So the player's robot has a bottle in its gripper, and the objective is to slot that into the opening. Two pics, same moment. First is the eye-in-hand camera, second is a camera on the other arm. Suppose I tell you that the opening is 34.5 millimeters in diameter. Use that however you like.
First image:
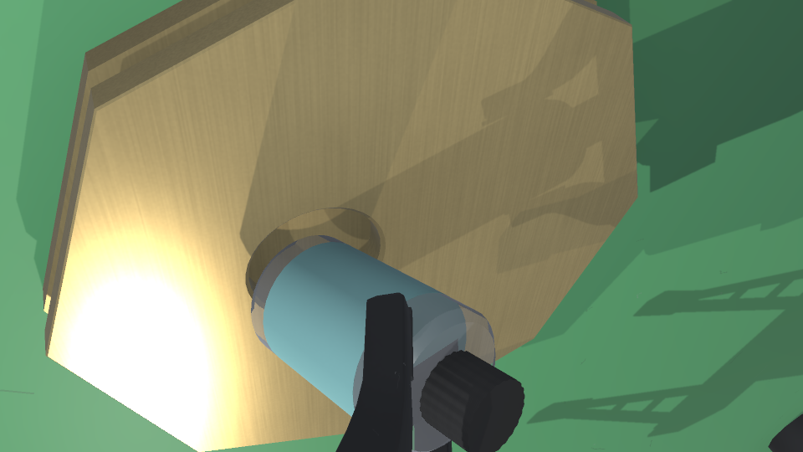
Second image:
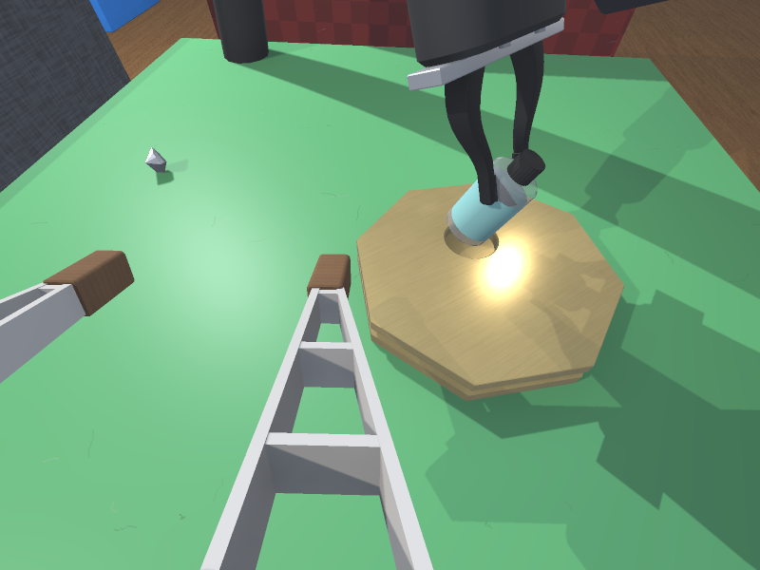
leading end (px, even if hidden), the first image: [303, 292]
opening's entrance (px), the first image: [318, 265]
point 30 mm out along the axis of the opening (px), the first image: [361, 357]
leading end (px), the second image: [464, 228]
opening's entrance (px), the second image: [471, 238]
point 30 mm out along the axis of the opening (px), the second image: [481, 203]
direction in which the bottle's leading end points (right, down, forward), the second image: [-0.41, 0.46, 0.79]
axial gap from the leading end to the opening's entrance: 6 mm
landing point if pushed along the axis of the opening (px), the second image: [463, 234]
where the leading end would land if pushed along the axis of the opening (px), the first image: [296, 276]
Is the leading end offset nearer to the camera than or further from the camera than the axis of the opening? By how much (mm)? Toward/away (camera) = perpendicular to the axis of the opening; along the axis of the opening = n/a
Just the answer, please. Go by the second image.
2 mm further
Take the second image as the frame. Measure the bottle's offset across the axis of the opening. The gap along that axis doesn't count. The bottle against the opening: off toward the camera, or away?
away
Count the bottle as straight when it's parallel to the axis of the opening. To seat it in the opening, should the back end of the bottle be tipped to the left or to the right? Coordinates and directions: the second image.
left
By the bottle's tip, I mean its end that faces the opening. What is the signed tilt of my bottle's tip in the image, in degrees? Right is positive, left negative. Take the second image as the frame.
-24.8°
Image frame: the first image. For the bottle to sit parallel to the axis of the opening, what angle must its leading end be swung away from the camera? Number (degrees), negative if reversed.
-12.6
